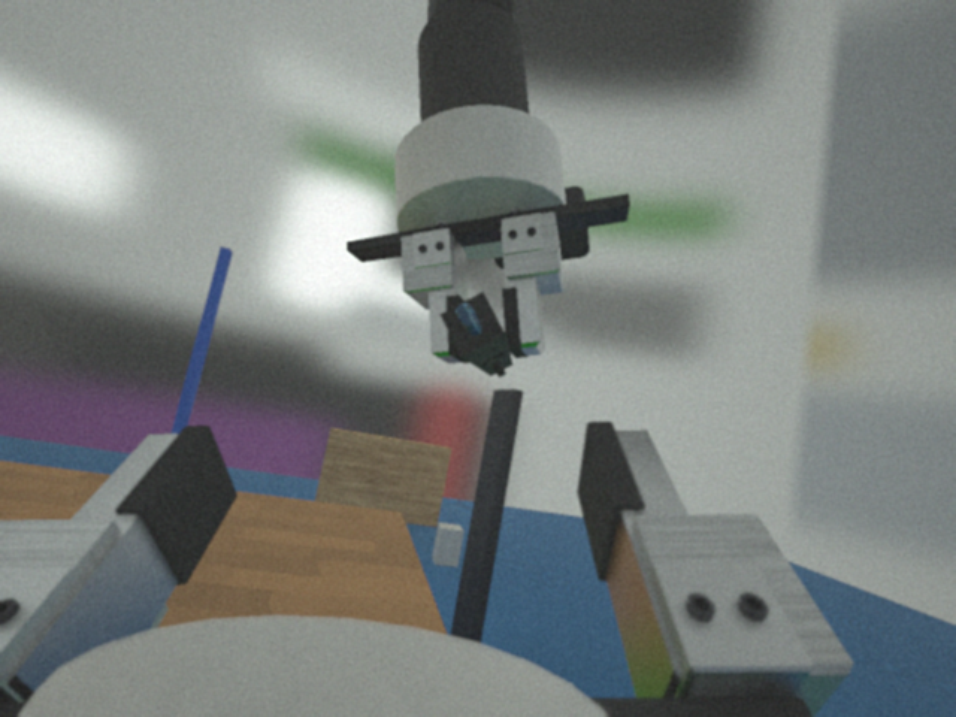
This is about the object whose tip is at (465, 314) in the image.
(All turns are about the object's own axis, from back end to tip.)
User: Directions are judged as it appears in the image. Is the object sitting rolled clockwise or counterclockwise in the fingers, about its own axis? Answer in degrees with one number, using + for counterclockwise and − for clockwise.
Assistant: 22.9
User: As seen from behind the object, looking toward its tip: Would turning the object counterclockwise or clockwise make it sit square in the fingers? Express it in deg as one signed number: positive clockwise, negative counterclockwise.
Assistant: -22.9
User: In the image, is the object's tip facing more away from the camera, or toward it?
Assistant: Toward
